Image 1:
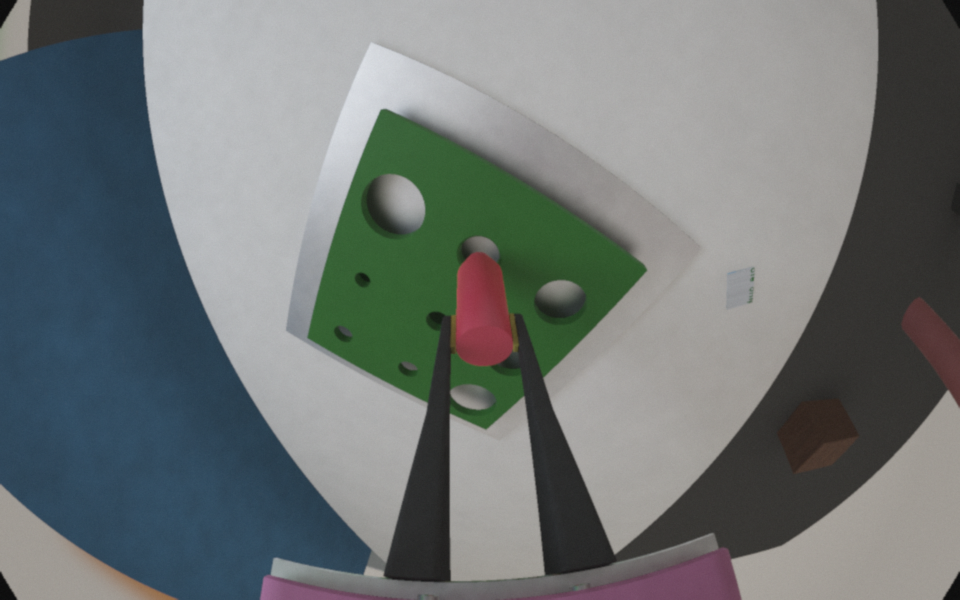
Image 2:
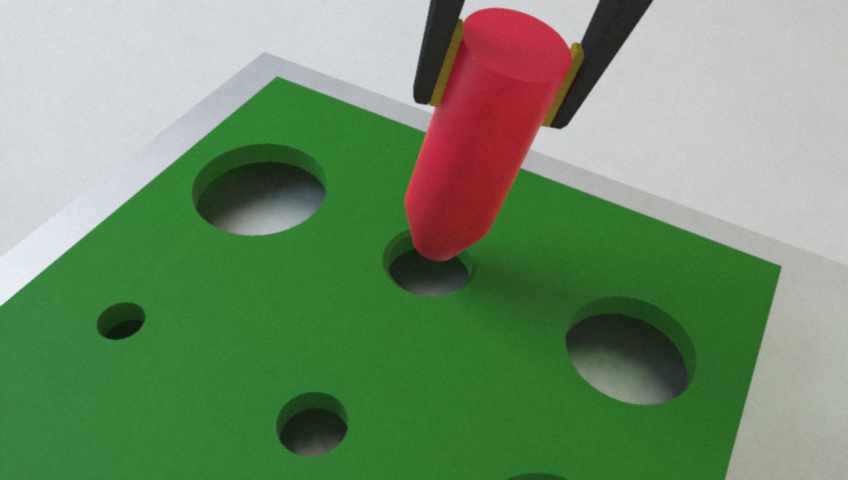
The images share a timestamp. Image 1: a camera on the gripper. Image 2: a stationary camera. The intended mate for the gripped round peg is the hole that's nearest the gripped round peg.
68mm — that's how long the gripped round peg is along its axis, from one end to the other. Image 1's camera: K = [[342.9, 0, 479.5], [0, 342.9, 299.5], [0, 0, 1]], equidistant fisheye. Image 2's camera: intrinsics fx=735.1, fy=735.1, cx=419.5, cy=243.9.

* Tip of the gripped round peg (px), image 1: [478, 261]
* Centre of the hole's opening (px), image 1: [478, 256]
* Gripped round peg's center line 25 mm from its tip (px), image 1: [480, 287]
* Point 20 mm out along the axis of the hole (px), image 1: [473, 272]
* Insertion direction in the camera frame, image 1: [0.15, -0.55, 0.82]
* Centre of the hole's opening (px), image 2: [430, 260]
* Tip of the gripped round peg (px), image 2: [435, 241]
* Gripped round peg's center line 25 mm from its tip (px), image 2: [460, 181]
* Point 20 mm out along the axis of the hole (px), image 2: [434, 210]
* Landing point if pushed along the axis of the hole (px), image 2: [434, 259]
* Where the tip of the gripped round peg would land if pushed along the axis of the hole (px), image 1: [480, 256]

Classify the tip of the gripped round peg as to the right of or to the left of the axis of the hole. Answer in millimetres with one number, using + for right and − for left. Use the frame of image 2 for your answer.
1.2

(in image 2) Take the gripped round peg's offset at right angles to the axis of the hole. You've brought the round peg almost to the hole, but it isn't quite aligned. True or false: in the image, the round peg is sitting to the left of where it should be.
False

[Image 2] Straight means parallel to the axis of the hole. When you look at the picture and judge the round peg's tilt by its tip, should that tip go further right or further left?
The tip should go further right.

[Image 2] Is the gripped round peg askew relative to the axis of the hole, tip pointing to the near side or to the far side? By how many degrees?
3.3 deg to the far side

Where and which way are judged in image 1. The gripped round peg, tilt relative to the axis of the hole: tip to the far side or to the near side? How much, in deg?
0.9 deg to the near side

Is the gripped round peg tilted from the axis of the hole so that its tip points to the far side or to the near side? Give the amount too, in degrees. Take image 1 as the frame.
0.9 deg to the near side

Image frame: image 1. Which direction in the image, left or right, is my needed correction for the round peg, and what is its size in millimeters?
Left, 1.1 mm

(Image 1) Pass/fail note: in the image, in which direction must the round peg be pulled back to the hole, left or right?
Left

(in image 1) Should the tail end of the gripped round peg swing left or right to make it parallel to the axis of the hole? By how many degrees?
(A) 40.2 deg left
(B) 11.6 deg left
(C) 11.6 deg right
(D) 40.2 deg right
B

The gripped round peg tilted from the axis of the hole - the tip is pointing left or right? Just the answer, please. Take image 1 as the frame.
Left
